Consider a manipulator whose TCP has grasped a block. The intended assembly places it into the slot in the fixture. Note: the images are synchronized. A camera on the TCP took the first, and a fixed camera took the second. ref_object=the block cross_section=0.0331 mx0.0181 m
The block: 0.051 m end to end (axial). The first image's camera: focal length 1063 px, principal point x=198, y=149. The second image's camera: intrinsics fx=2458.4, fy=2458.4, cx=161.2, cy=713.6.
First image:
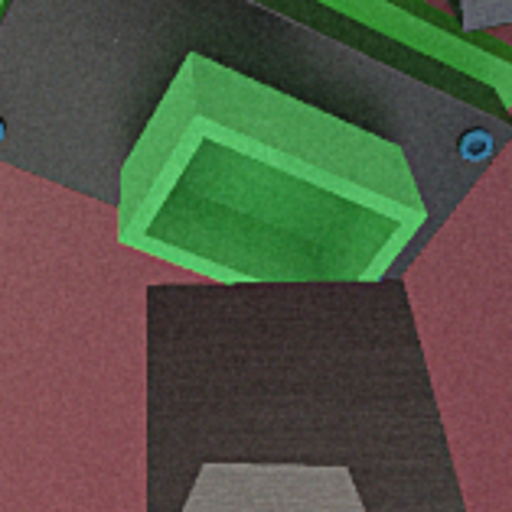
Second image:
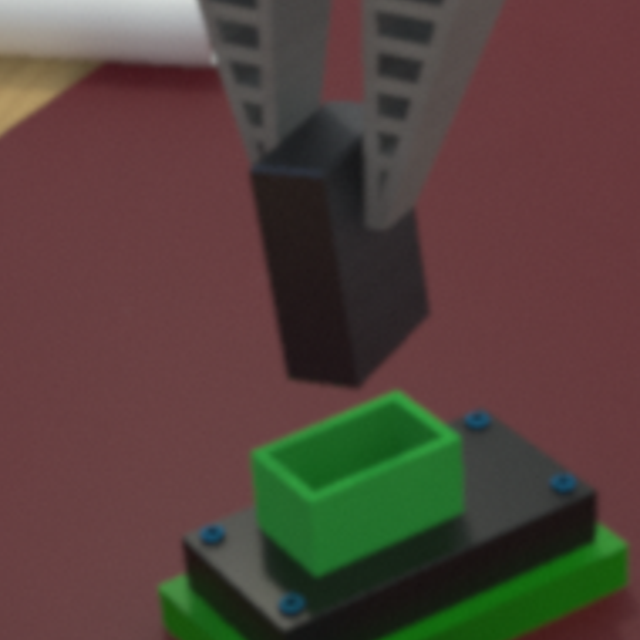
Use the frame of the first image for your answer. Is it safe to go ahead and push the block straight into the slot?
Not yet. Swing the block's rear end 6° closer to the camera, pivoting on its leading end. Turn it 28° clockwise, as seen from its rear end. Shift the block 3 mm right and 2 mm farther from the camera. Then push it straight in.
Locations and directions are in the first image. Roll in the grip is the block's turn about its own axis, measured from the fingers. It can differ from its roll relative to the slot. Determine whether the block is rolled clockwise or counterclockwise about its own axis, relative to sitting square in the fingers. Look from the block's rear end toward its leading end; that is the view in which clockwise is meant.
Clockwise
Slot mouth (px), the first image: x=273, y=228
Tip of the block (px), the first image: x=271, y=324
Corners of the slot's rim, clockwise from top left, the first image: x=204, y=136, x=402, y=222, x=334, y=310, x=143, y=234
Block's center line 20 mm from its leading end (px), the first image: x=286, y=448
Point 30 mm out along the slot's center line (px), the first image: x=296, y=363
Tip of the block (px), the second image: x=360, y=350
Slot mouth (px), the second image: x=355, y=445
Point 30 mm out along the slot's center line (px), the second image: x=347, y=330
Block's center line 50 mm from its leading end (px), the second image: x=325, y=139
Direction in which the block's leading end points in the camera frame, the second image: [0.19, 0.79, 0.58]
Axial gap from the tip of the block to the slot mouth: 24 mm
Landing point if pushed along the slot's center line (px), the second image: x=366, y=440
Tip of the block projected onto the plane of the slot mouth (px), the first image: x=255, y=221
